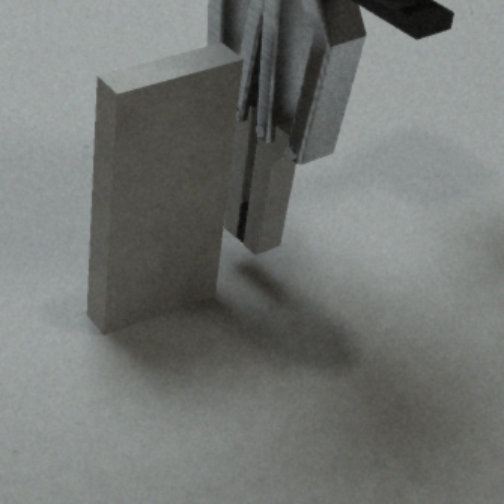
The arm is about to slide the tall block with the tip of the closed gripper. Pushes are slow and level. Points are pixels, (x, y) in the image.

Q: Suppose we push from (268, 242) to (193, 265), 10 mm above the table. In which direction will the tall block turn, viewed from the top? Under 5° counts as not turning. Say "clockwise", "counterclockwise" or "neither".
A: neither
